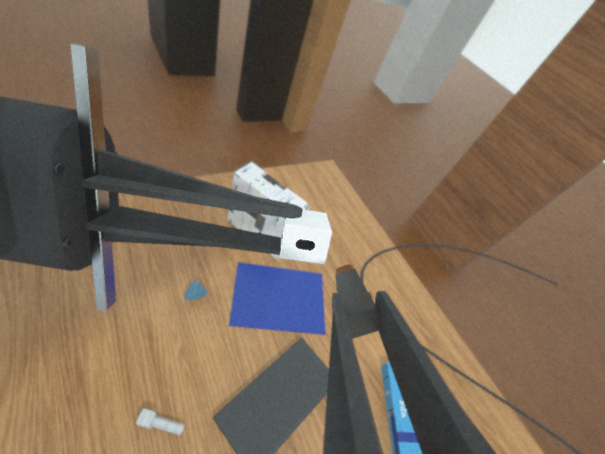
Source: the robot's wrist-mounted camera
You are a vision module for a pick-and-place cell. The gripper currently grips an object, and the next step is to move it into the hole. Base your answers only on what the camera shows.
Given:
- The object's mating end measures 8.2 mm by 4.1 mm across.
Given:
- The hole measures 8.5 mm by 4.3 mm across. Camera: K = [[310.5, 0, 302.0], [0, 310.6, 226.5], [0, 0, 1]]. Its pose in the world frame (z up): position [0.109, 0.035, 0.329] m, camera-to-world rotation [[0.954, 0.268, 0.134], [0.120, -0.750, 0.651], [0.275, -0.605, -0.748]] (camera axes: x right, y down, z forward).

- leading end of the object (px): x=344, y=269
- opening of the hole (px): x=305, y=244
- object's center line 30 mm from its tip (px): x=357, y=309
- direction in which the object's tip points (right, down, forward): [-0.03, -0.36, 0.93]
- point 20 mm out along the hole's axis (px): x=307, y=266
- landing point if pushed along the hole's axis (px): x=343, y=264
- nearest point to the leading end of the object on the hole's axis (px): x=305, y=249

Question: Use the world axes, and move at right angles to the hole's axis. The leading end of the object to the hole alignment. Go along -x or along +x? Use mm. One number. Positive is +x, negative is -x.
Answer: -19.9

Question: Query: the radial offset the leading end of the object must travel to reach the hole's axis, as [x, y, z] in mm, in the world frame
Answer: [-19.9, 2.1, 4.0]

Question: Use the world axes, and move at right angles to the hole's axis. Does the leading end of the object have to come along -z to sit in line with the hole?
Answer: no

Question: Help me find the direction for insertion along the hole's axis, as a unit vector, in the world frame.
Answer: [0.00, 0.88, -0.47]

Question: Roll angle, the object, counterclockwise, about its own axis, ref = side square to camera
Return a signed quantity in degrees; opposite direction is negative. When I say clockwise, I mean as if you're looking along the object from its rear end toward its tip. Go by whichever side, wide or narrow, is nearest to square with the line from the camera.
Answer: +1

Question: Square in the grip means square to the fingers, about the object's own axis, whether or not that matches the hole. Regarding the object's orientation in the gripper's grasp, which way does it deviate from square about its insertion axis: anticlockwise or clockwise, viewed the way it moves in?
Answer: Anticlockwise

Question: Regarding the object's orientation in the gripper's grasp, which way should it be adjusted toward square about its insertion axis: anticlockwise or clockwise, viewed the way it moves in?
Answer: Clockwise

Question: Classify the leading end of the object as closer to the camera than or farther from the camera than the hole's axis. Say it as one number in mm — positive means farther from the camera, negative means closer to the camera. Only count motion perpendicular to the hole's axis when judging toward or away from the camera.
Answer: +13.6

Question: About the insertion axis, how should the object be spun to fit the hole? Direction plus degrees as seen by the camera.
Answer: CW 29°
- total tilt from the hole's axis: 1°
